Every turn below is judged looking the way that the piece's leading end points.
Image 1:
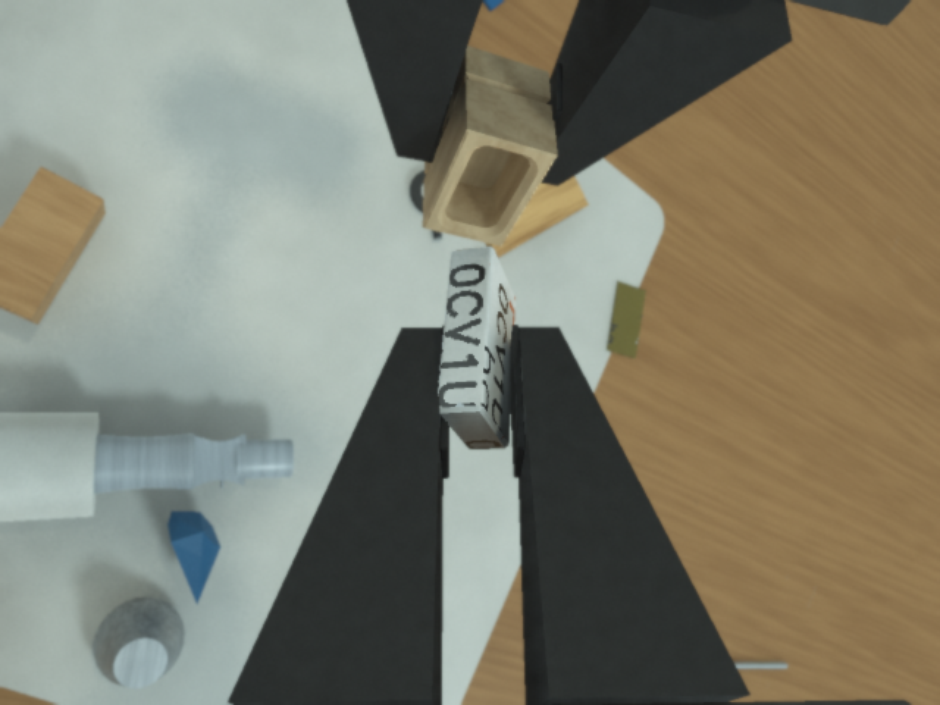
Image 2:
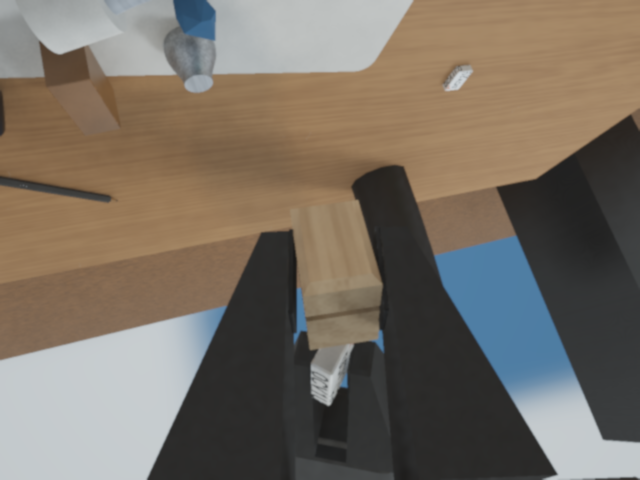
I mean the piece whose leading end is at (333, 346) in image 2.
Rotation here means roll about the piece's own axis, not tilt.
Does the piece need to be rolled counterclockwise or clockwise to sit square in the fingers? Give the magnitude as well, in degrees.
17° clockwise
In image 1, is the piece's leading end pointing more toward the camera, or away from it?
away
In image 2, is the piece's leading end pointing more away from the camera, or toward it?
toward
